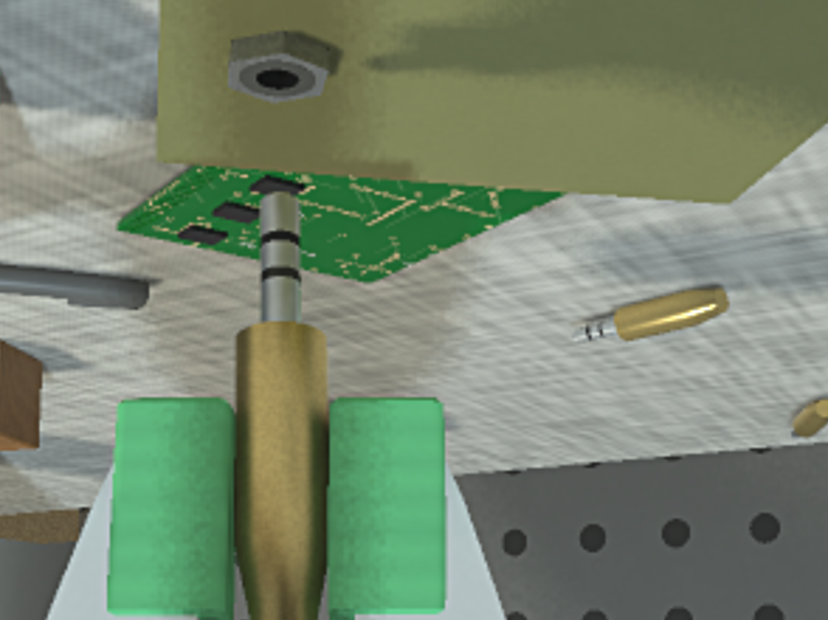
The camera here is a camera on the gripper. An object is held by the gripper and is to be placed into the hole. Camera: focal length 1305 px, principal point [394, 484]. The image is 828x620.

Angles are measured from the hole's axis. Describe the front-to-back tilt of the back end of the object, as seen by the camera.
Leaning toward the camera
